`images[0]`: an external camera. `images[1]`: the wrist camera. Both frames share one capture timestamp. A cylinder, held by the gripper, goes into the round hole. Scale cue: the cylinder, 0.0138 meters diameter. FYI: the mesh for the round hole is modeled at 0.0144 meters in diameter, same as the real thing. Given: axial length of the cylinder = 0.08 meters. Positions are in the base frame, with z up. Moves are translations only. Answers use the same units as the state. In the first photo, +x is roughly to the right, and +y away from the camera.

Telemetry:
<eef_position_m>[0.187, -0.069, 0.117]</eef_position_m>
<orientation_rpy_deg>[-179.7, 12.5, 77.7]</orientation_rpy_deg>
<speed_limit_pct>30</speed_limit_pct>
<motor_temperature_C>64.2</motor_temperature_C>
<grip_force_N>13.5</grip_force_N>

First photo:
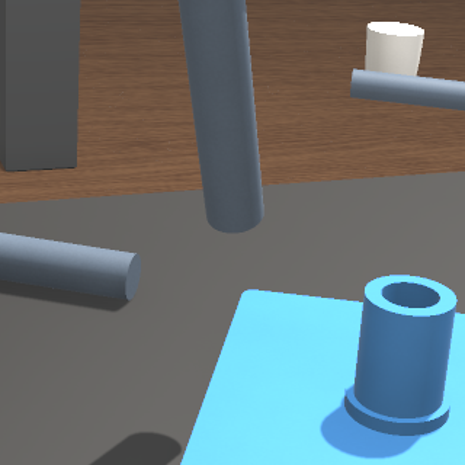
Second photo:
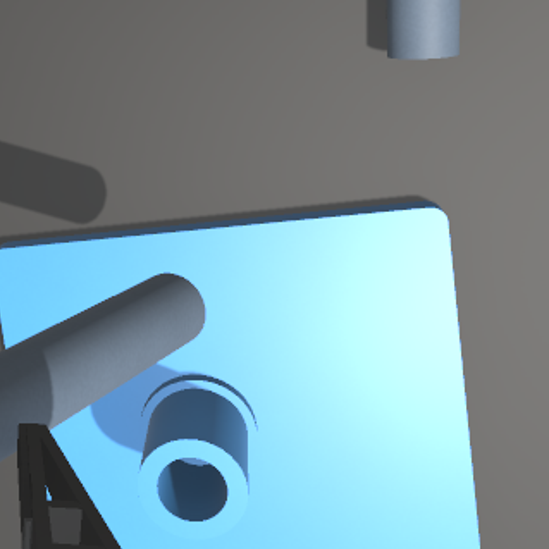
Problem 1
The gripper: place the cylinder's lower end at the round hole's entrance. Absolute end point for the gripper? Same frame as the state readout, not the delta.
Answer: [0.231, -0.071, 0.102]
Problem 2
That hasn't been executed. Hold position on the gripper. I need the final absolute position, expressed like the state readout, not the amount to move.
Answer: [0.187, -0.069, 0.117]
